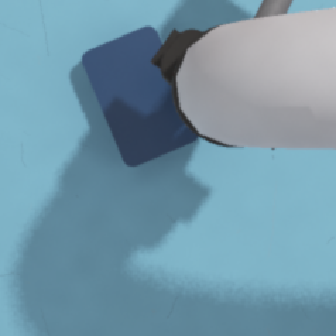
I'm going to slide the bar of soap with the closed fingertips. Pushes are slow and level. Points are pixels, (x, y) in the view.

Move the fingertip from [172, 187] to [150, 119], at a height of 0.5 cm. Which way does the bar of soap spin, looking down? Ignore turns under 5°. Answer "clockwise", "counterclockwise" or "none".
none

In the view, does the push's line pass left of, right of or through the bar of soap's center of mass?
Through it

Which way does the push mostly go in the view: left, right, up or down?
up
